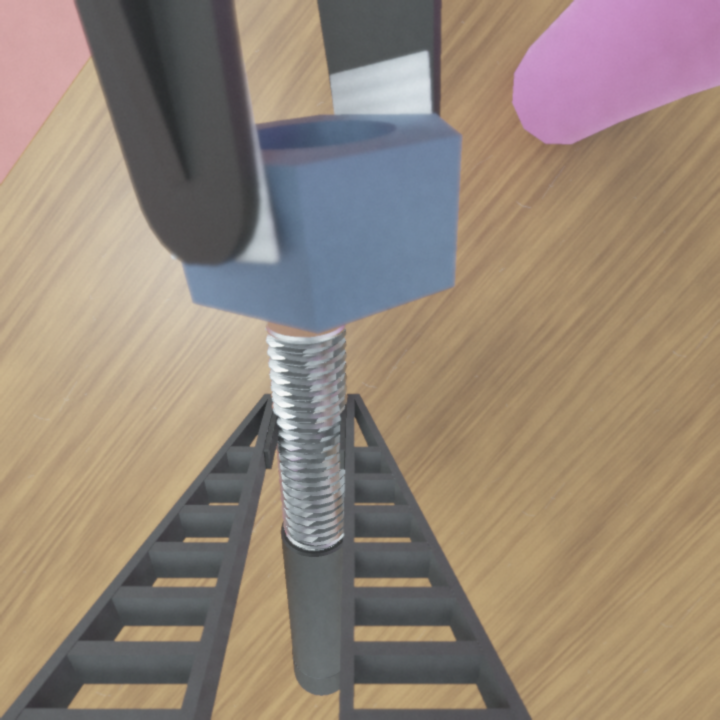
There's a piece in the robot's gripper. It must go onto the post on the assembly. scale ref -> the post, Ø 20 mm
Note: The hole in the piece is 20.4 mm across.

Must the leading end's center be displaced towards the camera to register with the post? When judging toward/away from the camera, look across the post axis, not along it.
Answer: no
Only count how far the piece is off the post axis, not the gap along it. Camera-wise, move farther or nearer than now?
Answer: Farther
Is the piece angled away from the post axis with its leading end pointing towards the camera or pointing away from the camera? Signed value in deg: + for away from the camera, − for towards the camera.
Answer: +5.4
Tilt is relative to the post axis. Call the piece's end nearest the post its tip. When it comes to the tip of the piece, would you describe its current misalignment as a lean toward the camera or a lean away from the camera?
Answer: Away
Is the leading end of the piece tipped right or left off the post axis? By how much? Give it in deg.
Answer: right, 4.5°
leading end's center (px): [326, 267]
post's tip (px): [305, 321]
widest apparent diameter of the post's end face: 75 px
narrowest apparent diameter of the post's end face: 30 px
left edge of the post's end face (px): [267, 323]
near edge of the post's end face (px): [305, 337]
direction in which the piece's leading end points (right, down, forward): [0.07, 0.83, 0.55]
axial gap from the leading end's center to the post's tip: 25.9 mm
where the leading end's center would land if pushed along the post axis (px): [330, 421]
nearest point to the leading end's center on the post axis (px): [300, 211]
